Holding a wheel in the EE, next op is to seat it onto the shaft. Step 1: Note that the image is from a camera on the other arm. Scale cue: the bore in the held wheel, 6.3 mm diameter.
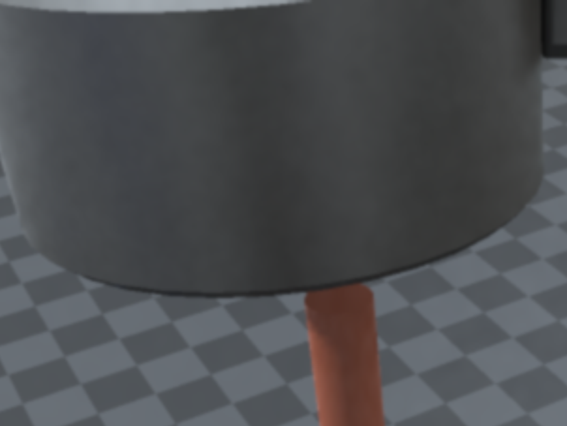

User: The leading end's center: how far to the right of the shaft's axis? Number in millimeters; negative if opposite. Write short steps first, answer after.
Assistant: Leading end at (290,188), shaft at (338,297)
Gap along the axis ≈ 10.9 mm
Pushed straight on, it lands at (305,314)
Its miss has a component of 34.8 px left
Scale that way ≈ 12.12 px/mm
Offset = 34.8 / 12.12 = 2.9 mm
Answer: -2.9
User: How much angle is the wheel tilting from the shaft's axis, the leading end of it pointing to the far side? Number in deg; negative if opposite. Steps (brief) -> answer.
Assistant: If it were straight, the wheel would be seen about 68° from end-on
It's seen about 70° from end-on
Its rear end leans 70 - 68 = 2° to the far side, so its leading end points to the near side
Answer: -2
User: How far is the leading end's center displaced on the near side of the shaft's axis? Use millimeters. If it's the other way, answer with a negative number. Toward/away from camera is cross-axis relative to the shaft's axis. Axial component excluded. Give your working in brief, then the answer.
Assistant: Leading end at (290,188), shaft at (338,297)
Gap along the axis ≈ 10.9 mm
Pushed straight on, it lands at (305,314)
Its miss has a component of 13.5 px to the near side
Scale that way ≈ 5.67 px/mm
Offset = 13.5 / 5.67 = 2.4 mm
Answer: 2.4
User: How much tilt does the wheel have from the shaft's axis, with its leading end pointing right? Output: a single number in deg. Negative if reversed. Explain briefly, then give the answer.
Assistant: Leading end at (290,188)
10 mm back along its center line: (269,55)
If it were straight, that would be at (273,55)
The difference has a component of 3.7 px left
At about 14.16 px/mm, that's 3.7 / 14.16 = 0.3 mm
Its rear end leans asin(0.3 / 10) = 2° that way, so its leading end points right
Answer: 2
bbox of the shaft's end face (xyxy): [304, 281, 373, 314]
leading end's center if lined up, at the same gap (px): (326,173)
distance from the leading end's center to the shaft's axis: 3.7 mm
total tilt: 2°
